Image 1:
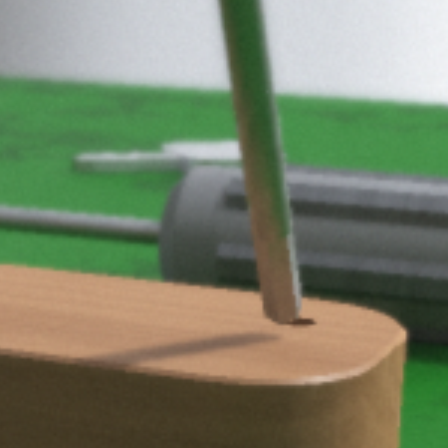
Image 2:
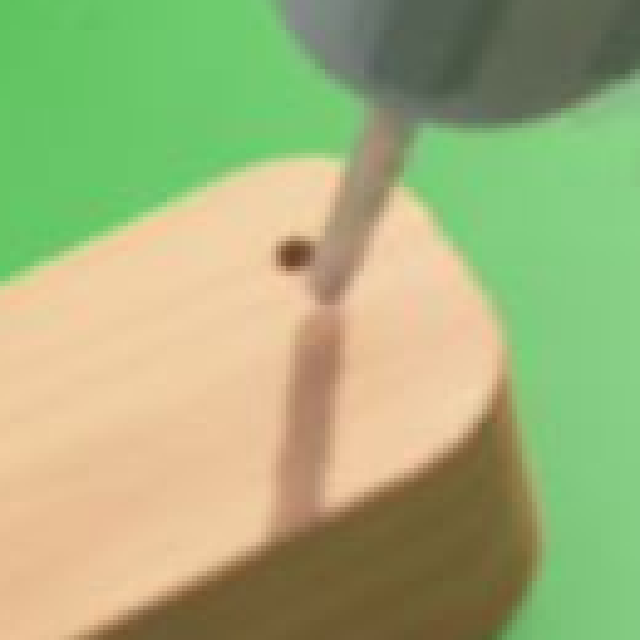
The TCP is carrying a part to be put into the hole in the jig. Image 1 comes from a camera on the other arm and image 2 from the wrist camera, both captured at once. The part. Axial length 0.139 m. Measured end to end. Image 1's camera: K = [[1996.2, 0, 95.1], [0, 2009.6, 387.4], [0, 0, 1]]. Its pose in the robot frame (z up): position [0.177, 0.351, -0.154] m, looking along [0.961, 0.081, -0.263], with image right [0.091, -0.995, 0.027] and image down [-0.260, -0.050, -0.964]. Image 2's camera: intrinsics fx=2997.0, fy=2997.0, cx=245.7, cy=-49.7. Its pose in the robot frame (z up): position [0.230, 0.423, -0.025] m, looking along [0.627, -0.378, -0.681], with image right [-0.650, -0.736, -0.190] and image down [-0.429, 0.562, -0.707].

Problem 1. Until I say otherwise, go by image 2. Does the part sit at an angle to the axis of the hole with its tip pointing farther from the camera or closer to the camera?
farther

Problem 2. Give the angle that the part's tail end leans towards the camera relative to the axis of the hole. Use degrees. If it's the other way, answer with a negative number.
30

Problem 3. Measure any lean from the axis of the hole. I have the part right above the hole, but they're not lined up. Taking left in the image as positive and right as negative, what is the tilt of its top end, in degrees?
-7°

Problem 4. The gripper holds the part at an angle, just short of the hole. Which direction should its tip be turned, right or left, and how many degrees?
Right, 7 degrees

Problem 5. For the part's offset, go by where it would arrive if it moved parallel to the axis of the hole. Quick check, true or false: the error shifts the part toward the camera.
True

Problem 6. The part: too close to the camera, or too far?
Too close

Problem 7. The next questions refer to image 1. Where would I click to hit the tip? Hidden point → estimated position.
(283, 312)

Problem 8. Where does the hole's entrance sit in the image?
(296, 321)

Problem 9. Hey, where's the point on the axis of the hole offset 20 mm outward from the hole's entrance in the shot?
(308, 106)

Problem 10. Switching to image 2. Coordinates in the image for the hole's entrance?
(295, 254)

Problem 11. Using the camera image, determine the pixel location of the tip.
(327, 285)

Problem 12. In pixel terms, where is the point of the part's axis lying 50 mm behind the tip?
(395, 109)

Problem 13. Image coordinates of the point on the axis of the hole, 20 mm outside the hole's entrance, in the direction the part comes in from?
(245, 76)

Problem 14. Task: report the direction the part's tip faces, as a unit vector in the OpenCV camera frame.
[-0.05, 0.31, 0.95]

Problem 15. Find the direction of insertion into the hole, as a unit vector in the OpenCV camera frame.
[0.19, 0.71, 0.68]

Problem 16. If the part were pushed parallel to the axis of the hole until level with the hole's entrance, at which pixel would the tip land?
(332, 303)

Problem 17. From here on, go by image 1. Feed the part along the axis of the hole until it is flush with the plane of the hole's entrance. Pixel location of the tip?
(282, 335)

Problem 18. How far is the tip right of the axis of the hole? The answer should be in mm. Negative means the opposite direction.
-1.3

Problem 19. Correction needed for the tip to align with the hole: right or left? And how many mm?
right, 1.3 mm
